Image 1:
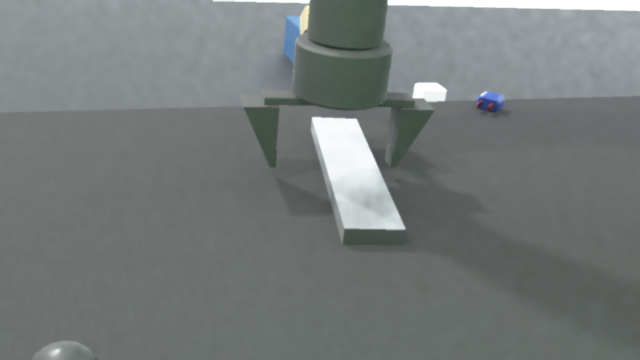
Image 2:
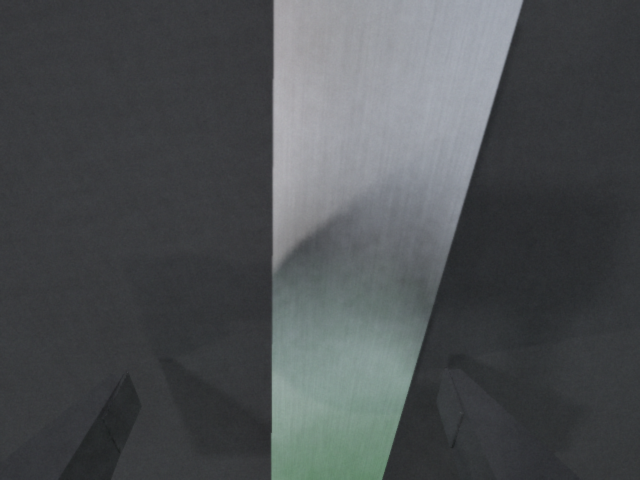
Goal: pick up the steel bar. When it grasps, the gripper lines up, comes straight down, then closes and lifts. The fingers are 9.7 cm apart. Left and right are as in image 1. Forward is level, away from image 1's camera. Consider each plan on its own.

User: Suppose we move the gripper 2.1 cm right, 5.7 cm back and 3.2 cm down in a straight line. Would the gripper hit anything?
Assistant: Yes.

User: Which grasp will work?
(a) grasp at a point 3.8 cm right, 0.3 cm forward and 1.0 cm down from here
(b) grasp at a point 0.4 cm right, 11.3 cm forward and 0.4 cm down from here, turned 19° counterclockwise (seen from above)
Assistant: (a)

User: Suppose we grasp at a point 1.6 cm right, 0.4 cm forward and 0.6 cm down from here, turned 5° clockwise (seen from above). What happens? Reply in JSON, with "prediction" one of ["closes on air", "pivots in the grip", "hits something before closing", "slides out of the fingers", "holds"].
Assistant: {"prediction": "holds"}

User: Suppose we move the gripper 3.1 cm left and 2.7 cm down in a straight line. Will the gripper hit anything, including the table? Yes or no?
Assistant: Yes

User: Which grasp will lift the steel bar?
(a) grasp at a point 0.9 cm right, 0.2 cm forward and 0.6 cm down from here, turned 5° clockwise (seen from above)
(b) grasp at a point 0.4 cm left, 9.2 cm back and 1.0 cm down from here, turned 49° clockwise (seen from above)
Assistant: (a)

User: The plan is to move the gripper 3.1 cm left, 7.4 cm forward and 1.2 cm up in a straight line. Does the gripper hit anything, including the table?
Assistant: No.

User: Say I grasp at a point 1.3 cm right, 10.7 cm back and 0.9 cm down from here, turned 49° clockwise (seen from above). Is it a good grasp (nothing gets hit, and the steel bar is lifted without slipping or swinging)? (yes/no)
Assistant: no

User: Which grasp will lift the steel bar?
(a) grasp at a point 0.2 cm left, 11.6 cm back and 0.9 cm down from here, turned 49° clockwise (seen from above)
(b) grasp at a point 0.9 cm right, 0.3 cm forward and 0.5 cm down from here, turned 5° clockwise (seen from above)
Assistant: (b)

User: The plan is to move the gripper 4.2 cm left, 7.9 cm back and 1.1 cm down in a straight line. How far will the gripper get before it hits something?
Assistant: About 1.6 cm

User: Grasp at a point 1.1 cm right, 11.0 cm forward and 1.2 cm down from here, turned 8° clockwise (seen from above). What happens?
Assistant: It swings in the fingers, since they grip too far from its center of mass.

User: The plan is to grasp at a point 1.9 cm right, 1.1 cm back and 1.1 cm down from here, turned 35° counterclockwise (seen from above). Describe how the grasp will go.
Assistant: It slips out of the fingers as they lift.

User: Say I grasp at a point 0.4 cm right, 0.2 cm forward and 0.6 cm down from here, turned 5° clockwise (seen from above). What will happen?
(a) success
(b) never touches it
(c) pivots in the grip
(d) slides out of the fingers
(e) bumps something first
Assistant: a

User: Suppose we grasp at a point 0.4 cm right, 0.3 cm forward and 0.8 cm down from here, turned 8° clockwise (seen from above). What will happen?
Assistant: It's held firmly, and lifts cleanly.
